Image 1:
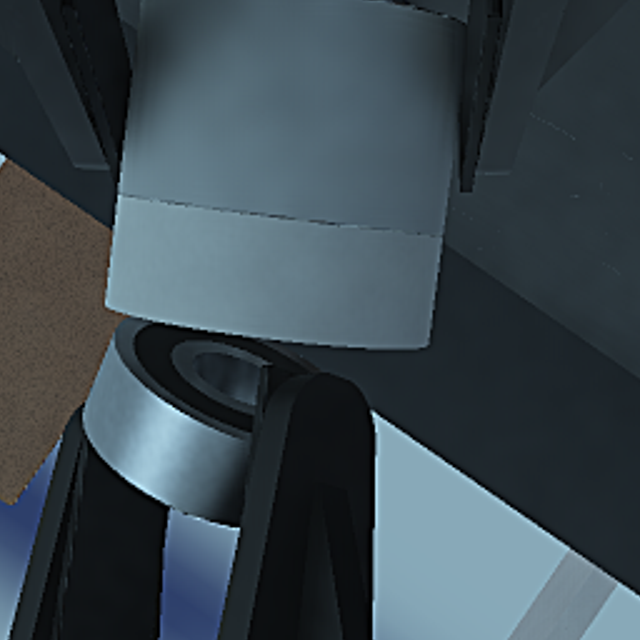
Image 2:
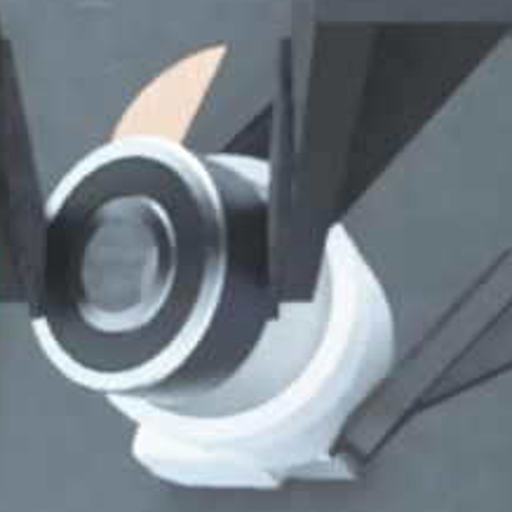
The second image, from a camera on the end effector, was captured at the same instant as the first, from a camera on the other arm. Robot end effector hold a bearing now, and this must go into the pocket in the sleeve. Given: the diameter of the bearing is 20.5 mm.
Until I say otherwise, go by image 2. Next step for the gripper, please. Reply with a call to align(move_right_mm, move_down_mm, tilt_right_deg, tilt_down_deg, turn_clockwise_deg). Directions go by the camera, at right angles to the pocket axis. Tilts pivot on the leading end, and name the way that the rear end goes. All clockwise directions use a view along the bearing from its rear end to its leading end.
align(1.7, 0.5, 22, -1, 0)
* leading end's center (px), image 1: (240, 378)
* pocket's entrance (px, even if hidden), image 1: (267, 323)
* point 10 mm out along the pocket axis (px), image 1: (251, 451)
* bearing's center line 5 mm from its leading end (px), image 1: (216, 432)
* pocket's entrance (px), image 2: (211, 296)
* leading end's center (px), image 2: (176, 280)
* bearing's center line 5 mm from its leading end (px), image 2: (138, 269)
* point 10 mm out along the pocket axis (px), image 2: (179, 269)
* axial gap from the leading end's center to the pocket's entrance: 0.005 m
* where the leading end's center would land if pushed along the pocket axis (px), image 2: (191, 292)
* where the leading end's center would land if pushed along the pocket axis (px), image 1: (247, 319)
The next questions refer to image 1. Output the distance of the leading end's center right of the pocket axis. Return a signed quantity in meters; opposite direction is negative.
-0.002
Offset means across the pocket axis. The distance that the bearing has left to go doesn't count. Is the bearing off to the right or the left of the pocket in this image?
The left
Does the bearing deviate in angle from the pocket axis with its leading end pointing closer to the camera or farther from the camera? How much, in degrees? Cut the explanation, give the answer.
17° closer
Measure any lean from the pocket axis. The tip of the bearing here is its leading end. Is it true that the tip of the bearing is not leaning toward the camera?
No
